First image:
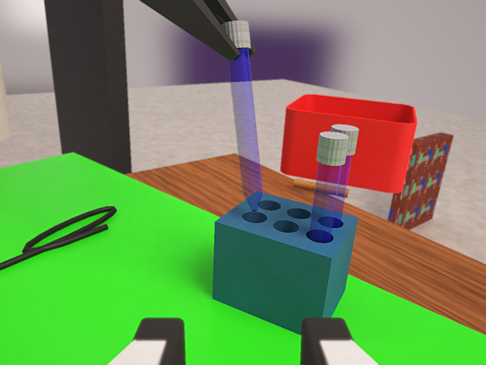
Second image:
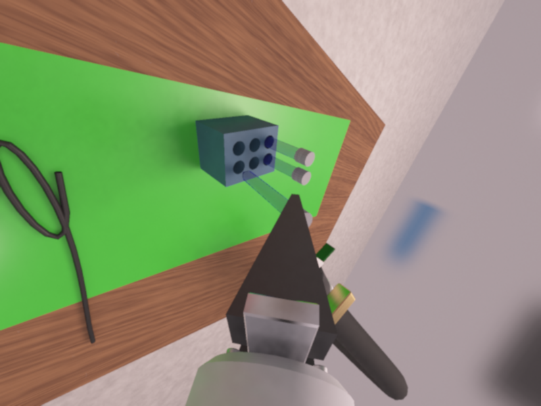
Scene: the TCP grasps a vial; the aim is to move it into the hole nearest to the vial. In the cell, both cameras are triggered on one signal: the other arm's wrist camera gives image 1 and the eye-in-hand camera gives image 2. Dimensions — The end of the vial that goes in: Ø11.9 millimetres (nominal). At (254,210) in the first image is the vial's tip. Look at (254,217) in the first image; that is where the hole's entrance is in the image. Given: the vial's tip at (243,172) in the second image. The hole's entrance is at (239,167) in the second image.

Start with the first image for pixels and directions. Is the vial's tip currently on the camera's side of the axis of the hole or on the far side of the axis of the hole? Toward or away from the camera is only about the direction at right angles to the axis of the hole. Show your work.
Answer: The first image: leading end at (254,210), hole at (254,217)
The second image: leading end at (243,172), hole at (239,167)
Let g be the gap along the axis, d the offset away from the first image's camera, and s the offset to the right in the first image
s ≈ -0.4 mm
In the first image it looks 3.7 mm out along the axis: 0.89 g + 0.45 d = 3.7
In the second image it looks 7.2 mm out along the axis: 0.67 g - 0.66 d + 0.33 s = 7.2
Solving: g = 6.5 mm, d = -4.6 mm
So: camera's side
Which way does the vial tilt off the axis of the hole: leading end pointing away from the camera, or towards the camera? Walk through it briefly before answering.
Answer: If it were straight, the vial would be seen about 64° from end-on
It's seen about 76° from end-on
Its back end leans 76 - 64 = 12° away from the camera, so its leading end points towards the camera
So: towards
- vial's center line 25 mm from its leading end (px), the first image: (250,169)
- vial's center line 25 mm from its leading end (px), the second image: (253,181)
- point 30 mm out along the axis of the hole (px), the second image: (257,178)
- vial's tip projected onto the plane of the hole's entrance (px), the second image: (240,170)
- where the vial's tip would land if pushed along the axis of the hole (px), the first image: (253,220)
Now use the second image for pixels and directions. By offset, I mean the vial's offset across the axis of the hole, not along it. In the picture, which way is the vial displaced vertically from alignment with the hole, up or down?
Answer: Down
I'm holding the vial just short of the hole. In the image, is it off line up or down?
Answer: down
